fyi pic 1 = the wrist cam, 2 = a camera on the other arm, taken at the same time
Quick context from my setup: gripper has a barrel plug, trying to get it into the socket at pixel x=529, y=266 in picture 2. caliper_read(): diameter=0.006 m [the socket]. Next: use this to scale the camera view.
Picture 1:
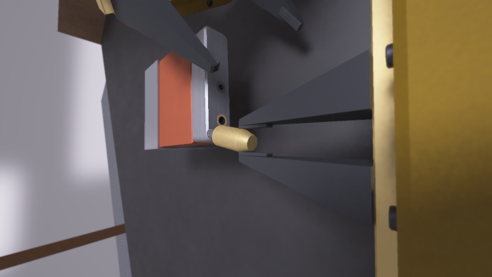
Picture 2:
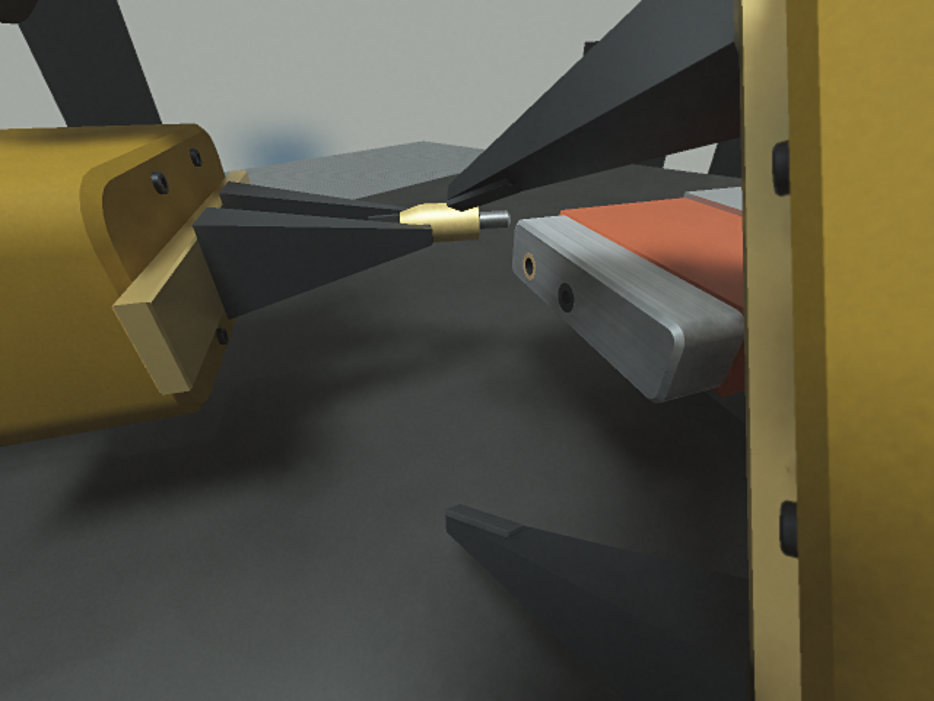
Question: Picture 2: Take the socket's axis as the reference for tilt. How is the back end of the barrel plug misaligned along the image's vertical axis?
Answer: Tilted up

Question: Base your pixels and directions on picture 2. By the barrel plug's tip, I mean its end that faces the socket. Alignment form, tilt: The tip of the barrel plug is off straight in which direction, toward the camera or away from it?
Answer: The tip is off straight by 13° toward the camera.

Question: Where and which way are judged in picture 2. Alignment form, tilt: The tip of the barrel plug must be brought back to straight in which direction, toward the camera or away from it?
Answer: The tip must be brought back 13° away from the camera.

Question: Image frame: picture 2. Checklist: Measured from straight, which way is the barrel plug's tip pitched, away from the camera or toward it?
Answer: The tip is pitched 13° toward the camera.

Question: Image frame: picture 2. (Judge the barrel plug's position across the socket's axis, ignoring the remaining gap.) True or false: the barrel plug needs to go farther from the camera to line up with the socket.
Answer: False

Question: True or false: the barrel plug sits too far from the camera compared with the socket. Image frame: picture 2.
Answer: True

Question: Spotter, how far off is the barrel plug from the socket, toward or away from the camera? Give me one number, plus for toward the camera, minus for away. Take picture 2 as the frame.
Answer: -4.0 mm

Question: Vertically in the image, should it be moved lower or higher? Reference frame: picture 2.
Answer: Lower

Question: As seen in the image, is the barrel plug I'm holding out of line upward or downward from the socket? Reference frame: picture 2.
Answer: upward

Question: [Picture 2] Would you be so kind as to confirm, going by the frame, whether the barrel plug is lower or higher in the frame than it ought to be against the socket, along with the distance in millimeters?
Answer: Higher, 16.4 mm
